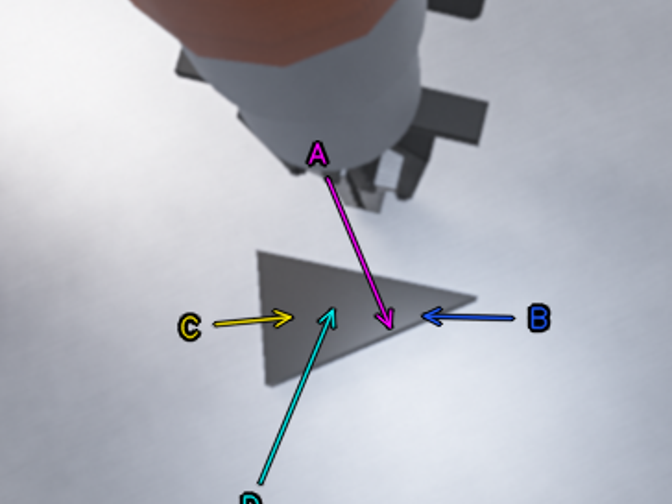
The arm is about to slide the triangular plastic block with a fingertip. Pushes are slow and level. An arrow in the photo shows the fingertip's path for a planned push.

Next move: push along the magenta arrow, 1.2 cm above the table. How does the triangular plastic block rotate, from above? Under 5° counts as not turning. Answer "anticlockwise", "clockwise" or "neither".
clockwise

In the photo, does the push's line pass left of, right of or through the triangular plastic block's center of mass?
Right of it

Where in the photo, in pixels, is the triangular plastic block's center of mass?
[335, 312]

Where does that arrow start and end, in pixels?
From [327, 178] to [389, 326]
